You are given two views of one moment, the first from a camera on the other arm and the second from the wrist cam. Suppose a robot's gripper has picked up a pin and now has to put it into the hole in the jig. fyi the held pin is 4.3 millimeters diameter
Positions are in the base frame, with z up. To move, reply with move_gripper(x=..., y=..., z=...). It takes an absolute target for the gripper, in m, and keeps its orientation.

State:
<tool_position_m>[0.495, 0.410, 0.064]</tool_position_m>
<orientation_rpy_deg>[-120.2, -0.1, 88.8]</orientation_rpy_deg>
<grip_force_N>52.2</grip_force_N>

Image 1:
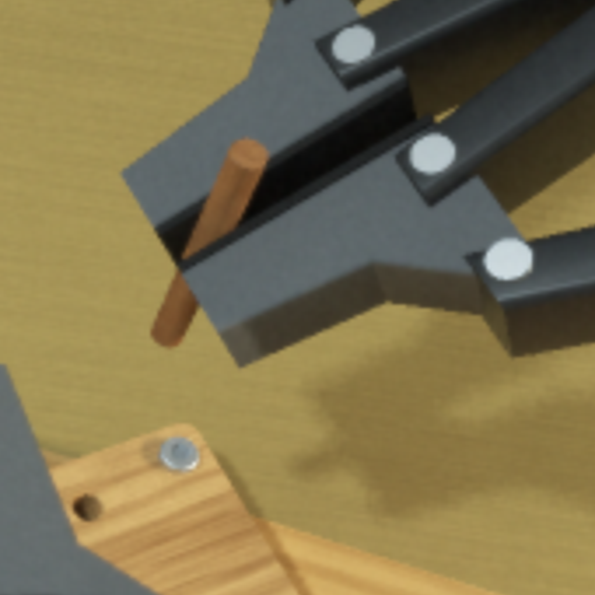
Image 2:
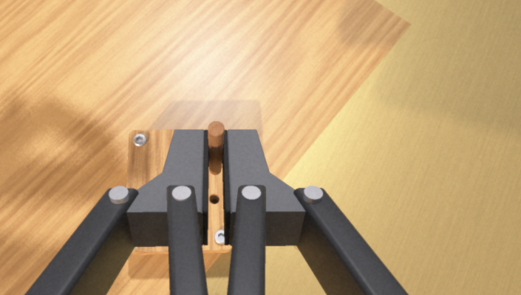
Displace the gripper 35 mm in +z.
move_gripper(x=0.495, y=0.410, z=0.099)
